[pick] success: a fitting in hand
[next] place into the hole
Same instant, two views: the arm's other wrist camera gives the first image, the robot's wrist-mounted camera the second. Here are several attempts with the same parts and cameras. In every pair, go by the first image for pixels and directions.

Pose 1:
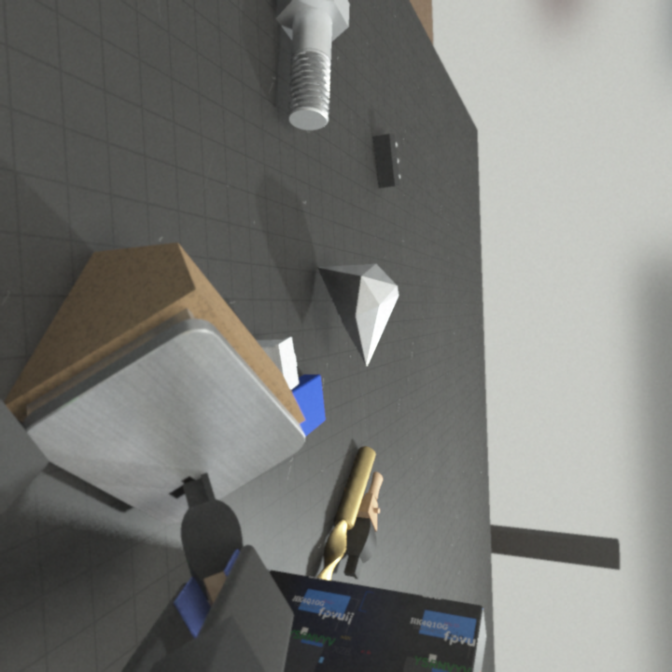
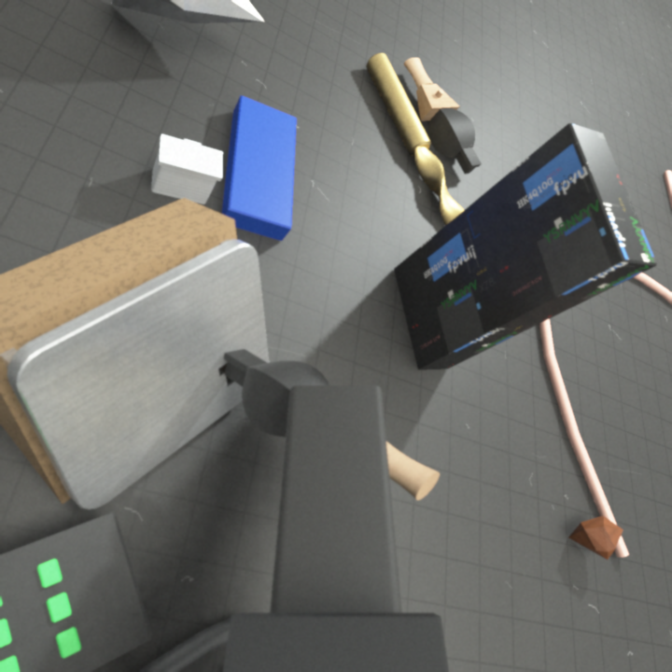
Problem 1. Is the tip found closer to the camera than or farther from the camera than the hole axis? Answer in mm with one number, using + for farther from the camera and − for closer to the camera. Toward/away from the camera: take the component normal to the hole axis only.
-1.2
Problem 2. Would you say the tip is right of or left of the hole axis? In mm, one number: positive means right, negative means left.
3.6
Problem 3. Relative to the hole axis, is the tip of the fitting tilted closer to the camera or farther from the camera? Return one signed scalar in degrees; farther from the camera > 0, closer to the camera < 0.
0
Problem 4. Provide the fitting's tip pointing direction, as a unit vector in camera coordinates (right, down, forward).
[-0.40, -0.63, 0.66]

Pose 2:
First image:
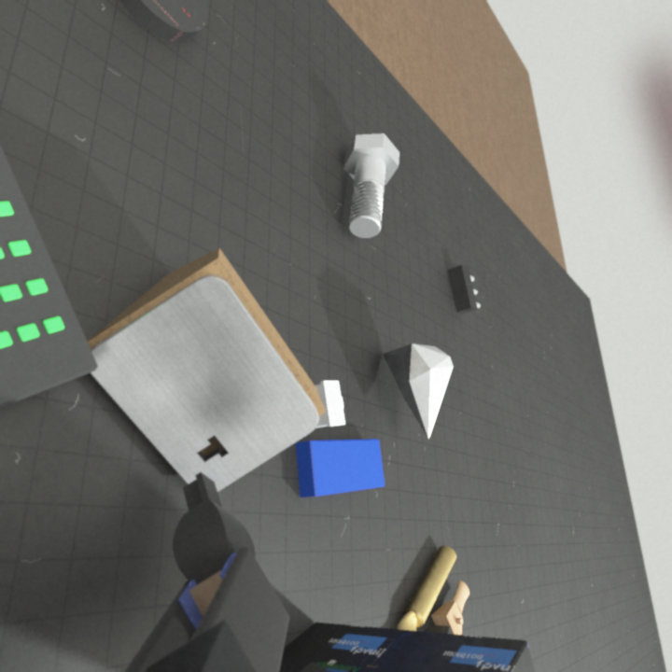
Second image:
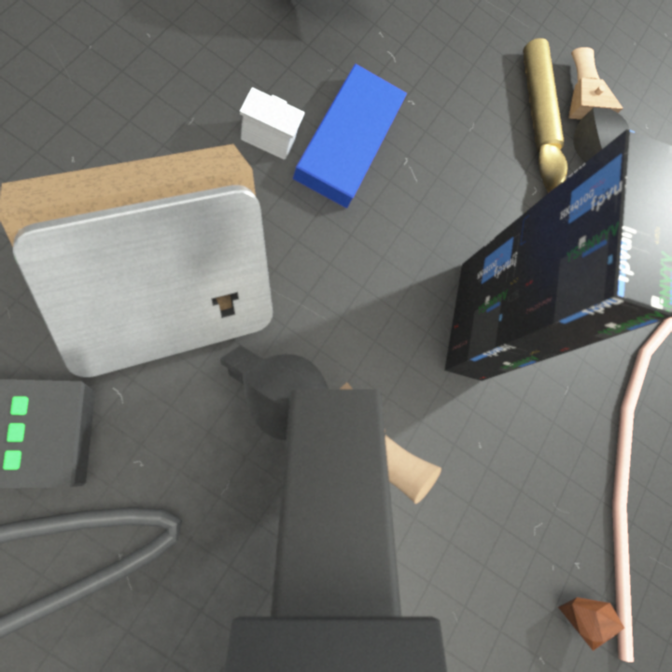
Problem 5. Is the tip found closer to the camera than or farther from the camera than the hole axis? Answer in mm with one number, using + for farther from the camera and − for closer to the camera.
-3.8
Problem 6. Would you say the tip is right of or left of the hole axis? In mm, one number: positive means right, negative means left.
-4.0
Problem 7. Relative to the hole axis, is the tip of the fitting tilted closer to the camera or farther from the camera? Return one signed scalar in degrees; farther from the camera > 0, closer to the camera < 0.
-22
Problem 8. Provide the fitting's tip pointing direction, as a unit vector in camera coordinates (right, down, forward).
[-0.40, -0.63, 0.66]

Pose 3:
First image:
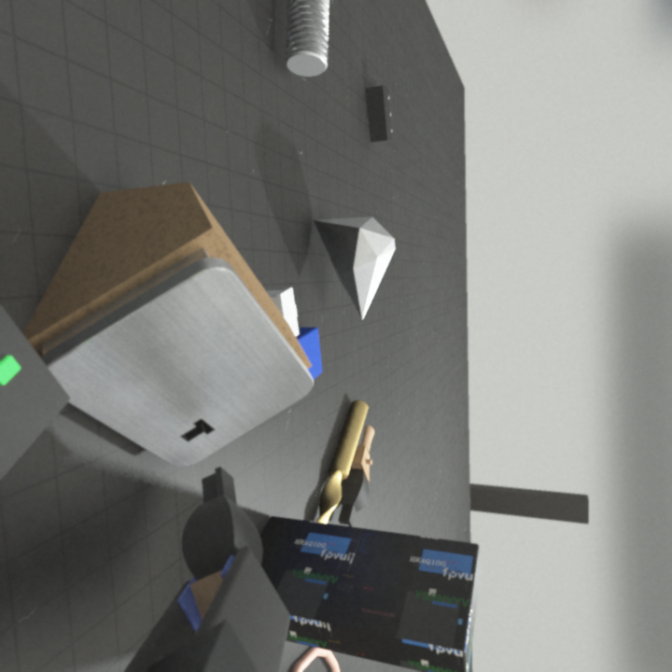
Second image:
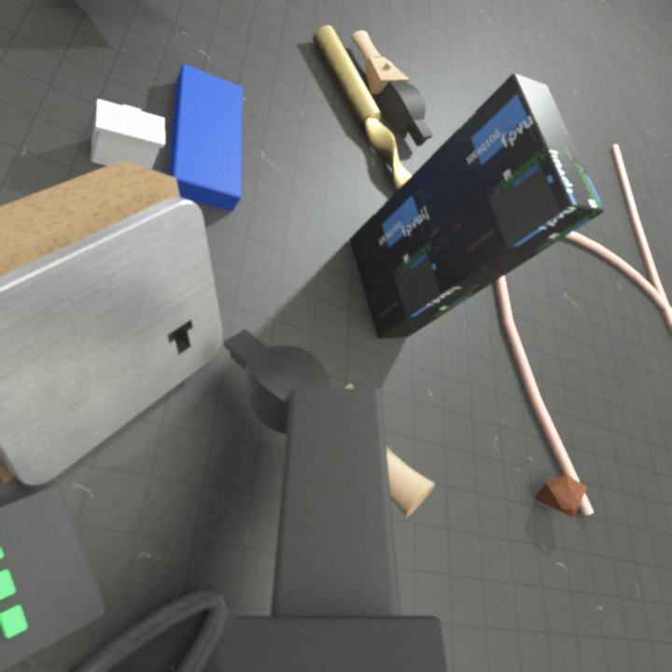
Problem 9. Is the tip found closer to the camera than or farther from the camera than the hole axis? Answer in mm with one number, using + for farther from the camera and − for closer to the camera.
8.7
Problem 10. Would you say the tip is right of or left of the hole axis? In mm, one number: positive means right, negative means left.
1.2
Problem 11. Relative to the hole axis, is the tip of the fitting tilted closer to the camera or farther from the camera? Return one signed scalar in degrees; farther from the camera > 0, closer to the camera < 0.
4
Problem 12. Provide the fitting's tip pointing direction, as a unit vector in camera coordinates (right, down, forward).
[-0.25, -0.68, 0.69]

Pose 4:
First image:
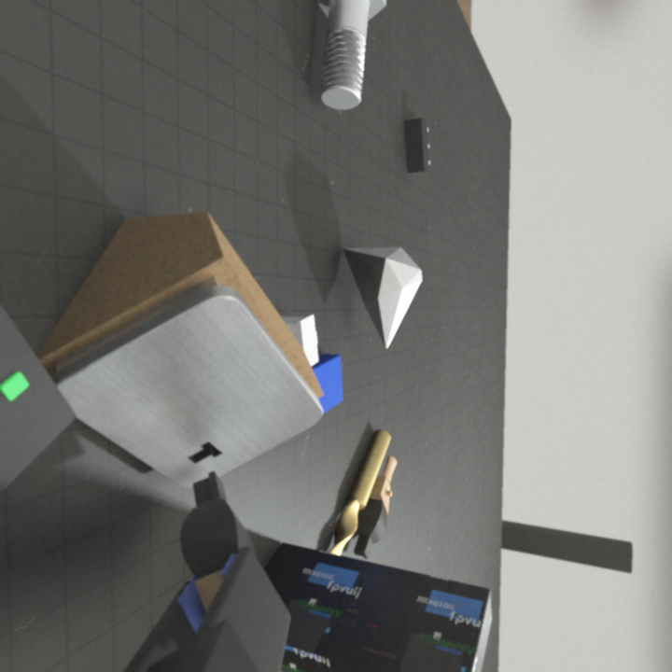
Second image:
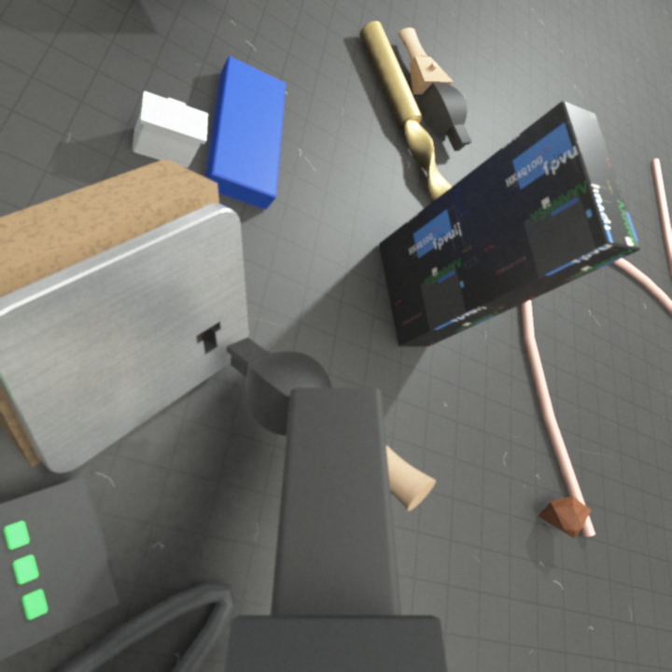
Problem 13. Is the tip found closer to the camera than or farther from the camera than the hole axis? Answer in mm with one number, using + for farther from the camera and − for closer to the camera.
3.9
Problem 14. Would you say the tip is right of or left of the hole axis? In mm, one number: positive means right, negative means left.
-0.8
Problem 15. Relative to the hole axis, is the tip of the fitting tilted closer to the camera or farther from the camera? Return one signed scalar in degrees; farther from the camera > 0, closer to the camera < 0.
3
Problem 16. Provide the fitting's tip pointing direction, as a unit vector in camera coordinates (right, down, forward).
[-0.32, -0.63, 0.71]
